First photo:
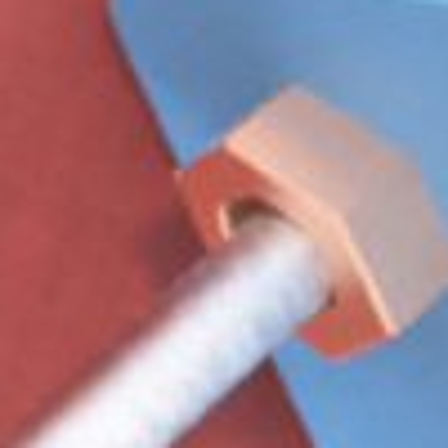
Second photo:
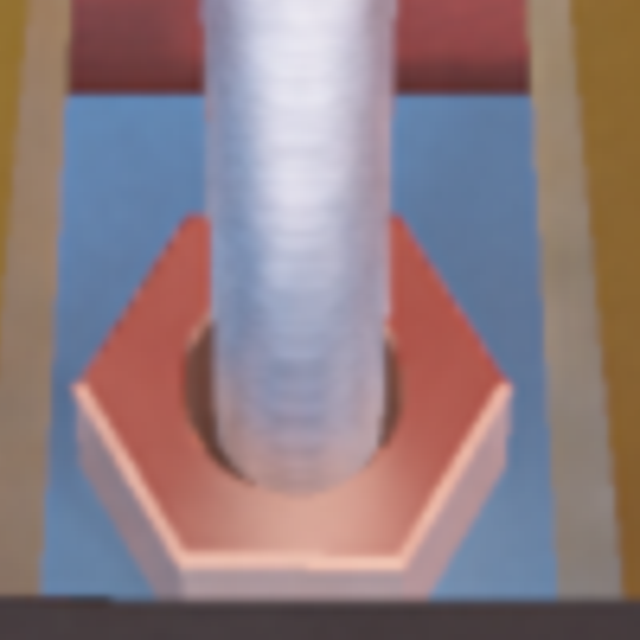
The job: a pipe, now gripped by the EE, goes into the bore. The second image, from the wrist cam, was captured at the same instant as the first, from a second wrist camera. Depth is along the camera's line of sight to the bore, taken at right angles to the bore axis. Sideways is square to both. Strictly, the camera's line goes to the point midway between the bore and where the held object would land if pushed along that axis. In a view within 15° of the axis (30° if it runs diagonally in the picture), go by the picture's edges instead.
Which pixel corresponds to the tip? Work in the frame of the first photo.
[290, 255]

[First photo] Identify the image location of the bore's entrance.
[276, 253]

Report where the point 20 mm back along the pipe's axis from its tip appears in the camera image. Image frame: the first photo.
[109, 418]

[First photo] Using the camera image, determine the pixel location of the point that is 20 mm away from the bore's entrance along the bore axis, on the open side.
[96, 413]

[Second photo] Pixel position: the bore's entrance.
[292, 383]

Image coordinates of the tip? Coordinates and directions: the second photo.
[299, 417]

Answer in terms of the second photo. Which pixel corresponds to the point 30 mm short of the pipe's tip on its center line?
[299, 87]

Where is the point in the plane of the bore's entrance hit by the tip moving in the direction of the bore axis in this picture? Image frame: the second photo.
[299, 418]

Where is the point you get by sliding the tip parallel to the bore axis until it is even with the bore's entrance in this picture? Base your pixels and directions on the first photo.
[291, 254]

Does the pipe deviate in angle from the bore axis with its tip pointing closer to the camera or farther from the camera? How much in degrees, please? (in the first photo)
0°

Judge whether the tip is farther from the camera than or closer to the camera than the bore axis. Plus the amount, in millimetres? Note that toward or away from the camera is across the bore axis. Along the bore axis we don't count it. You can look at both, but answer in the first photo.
Closer, 1.5 mm

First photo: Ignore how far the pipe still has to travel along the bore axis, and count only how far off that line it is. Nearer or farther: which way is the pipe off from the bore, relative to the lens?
Nearer

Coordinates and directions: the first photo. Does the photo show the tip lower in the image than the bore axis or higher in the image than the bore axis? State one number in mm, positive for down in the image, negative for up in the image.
+0.7

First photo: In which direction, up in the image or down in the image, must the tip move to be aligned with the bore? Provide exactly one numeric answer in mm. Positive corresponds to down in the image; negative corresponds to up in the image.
-0.7
